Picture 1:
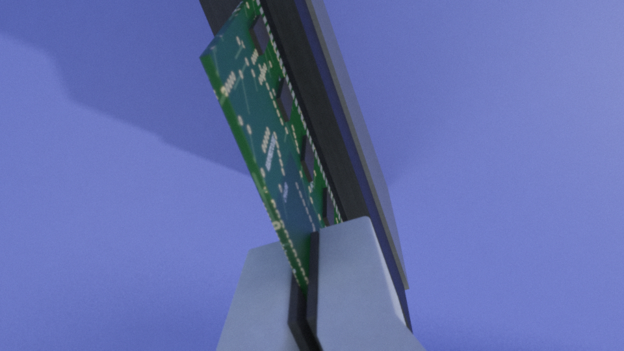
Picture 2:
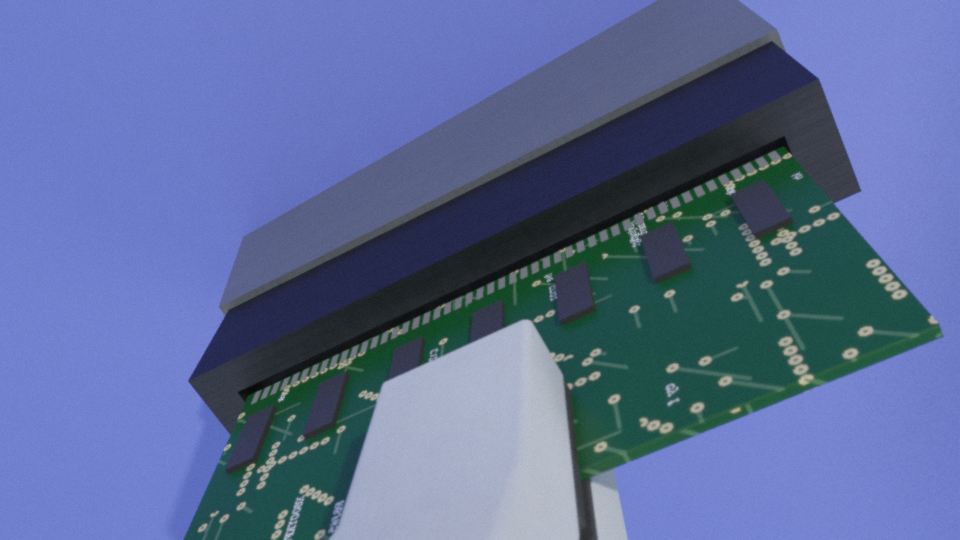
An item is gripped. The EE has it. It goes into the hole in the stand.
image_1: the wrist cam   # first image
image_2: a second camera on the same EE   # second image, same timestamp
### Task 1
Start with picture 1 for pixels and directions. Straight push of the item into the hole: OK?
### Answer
Yes. It's lined up and straight, so push it straight in.
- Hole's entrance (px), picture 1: (324, 180)
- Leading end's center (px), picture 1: (324, 182)
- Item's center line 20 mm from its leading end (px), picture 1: (324, 223)
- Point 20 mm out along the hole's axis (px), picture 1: (324, 220)
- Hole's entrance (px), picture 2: (495, 283)
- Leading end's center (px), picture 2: (497, 283)
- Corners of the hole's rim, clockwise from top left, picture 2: (239, 391), (781, 136), (790, 158), (251, 407)
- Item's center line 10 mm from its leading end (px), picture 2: (497, 313)
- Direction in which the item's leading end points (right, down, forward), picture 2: [0.02, -0.44, 0.90]
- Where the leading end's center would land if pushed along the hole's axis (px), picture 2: (497, 283)
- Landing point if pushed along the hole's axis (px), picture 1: (324, 181)
